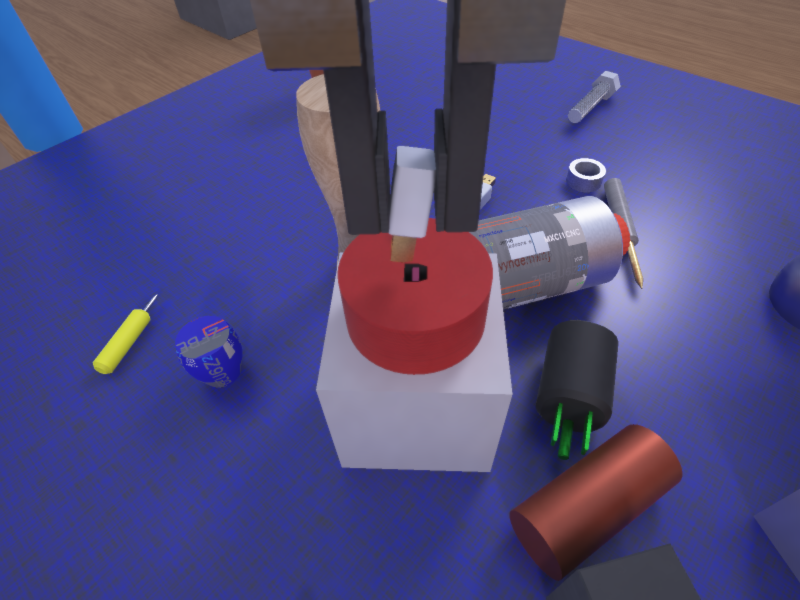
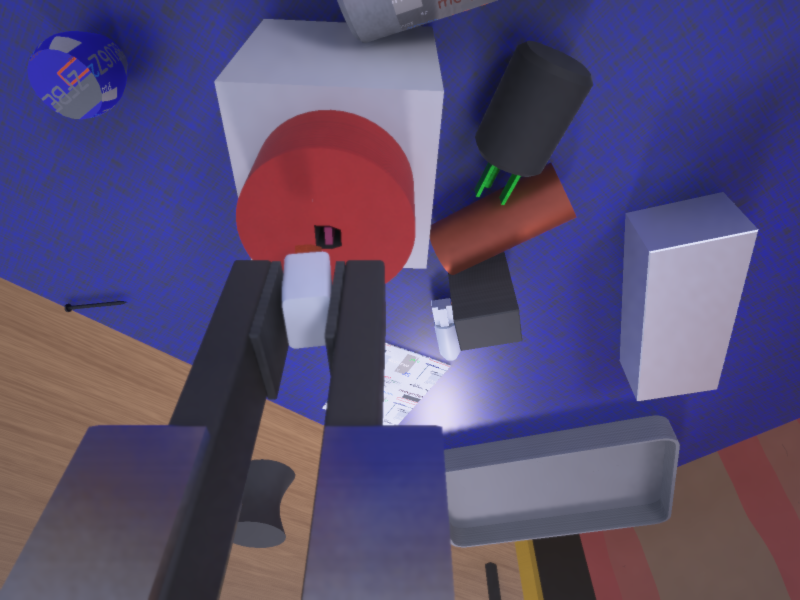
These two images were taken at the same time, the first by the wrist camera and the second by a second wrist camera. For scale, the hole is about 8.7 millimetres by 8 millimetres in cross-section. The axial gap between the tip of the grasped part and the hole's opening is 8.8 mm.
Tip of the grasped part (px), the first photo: [401, 255]
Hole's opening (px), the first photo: [415, 272]
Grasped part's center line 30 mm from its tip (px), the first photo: [414, 171]
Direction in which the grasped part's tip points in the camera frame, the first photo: [-0.12, 0.76, 0.64]
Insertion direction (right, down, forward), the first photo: [0.03, 0.64, 0.77]
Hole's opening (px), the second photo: [328, 237]
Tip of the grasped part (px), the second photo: [309, 256]
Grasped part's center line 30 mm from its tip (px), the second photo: [309, 312]
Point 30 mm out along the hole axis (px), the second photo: [315, 304]
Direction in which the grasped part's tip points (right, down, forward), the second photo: [-0.15, -0.53, 0.83]
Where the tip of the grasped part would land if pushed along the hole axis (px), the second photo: [313, 238]
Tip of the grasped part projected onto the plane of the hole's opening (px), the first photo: [402, 273]

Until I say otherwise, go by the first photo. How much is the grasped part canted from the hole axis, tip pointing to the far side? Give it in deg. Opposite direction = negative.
-10

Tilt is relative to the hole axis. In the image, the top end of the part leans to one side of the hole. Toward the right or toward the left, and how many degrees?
Toward the right, 9°

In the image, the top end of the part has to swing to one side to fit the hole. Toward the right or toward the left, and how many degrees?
Toward the left, 9°

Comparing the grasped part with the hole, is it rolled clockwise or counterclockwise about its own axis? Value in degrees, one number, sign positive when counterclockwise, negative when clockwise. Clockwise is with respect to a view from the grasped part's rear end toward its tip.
2

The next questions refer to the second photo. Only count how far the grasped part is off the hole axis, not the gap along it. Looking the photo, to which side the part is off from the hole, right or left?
Left
